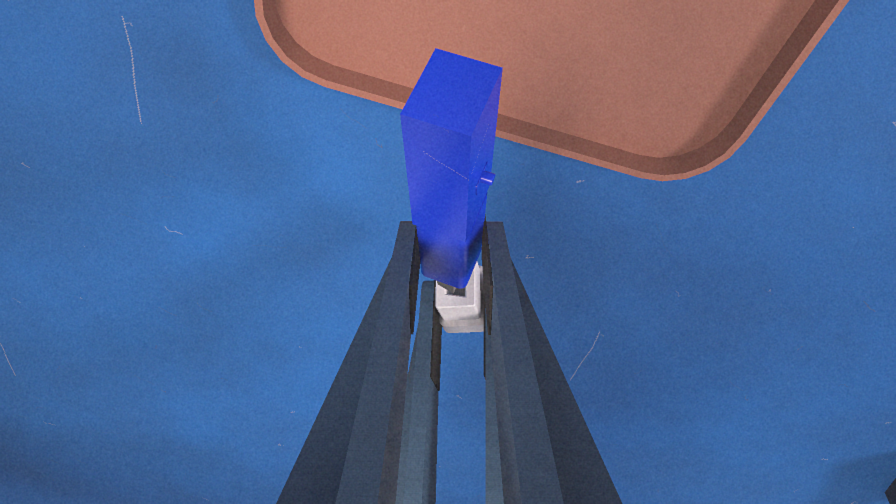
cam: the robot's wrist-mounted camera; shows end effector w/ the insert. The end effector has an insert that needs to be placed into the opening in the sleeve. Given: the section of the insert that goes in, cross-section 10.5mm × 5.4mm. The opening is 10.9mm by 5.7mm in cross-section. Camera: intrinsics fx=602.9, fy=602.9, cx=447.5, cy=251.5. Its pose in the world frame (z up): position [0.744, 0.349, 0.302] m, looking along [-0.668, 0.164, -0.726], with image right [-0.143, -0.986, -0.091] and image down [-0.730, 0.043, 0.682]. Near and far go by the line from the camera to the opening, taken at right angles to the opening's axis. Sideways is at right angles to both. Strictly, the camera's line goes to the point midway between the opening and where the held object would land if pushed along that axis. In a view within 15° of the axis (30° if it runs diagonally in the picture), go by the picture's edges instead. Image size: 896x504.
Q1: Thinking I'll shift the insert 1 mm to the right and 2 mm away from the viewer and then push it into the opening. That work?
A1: No. Tilt the insert's back end 10° to the left, pivoting on its tip. Turn it 21° anticlockwise, as seen from its back end. Then make that move, and slide it straight in.
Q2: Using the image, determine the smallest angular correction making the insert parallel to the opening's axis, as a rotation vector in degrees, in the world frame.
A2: [-4, -3, 9]
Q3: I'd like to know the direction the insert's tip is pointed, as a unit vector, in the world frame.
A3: [-0.92, 0.16, -0.35]
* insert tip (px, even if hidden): [451, 277]
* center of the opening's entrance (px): [455, 279]
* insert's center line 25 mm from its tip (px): [451, 237]
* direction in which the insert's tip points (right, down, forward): [0.00, 0.44, 0.90]
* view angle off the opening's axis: 23°
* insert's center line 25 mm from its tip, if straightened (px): [435, 242]
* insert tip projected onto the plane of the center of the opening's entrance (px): [455, 285]
